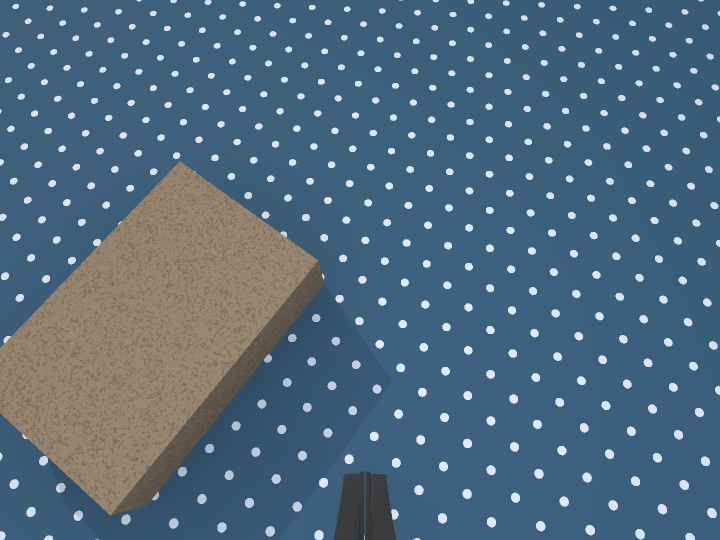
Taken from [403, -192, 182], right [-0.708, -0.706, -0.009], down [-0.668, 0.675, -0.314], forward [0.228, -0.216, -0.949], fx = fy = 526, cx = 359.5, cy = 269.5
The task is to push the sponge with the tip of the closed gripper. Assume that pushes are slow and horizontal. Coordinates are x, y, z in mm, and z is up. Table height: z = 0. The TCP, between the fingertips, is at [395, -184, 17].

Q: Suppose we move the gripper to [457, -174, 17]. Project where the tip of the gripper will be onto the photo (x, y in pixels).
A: [200, 358]

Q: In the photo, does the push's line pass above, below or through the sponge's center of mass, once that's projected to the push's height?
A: Through it

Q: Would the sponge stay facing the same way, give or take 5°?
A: Yes.

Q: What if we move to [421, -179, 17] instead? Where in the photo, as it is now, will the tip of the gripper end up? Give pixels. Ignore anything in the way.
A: [290, 429]

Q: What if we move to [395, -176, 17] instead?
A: [346, 504]
